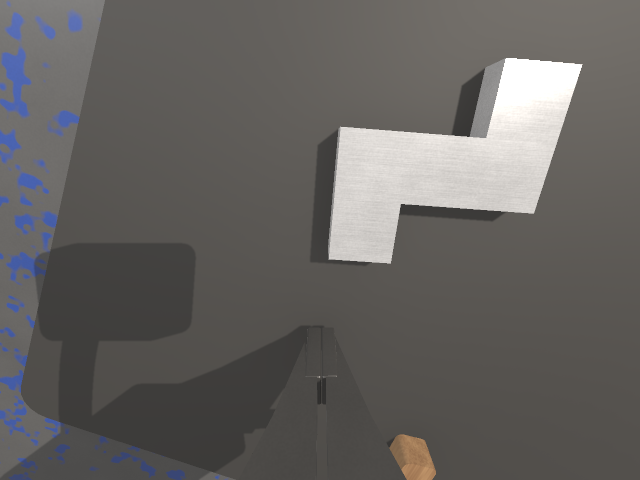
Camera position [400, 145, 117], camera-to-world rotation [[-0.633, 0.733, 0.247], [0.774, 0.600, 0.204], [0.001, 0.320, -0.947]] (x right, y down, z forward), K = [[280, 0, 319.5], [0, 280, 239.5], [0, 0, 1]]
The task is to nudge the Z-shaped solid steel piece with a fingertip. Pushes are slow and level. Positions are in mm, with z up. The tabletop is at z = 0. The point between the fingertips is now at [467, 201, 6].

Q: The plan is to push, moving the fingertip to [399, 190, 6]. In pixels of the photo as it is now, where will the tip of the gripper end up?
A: [405, 217]

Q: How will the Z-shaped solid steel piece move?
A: It slides along with almost no turn.
